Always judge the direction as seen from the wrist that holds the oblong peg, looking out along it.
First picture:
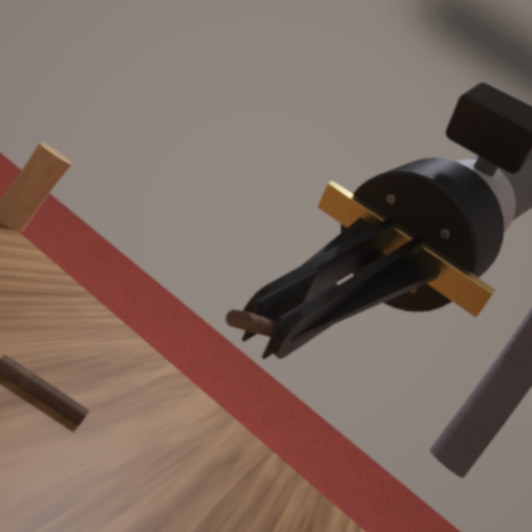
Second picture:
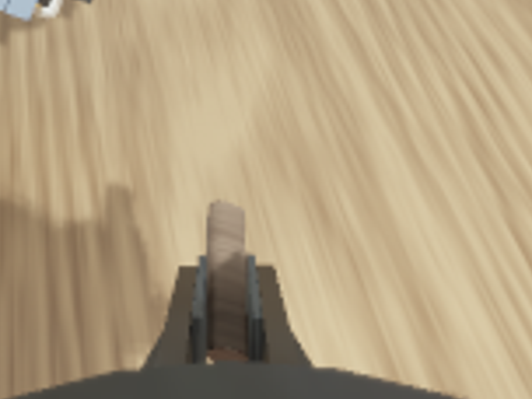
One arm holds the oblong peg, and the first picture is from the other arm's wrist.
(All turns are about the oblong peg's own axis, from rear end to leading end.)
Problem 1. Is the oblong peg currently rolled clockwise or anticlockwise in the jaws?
clockwise
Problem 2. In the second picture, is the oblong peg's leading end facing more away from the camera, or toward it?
away
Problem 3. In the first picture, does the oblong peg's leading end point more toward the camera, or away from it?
toward
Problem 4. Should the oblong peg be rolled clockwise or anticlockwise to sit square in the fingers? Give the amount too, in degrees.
anticlockwise, 29 degrees
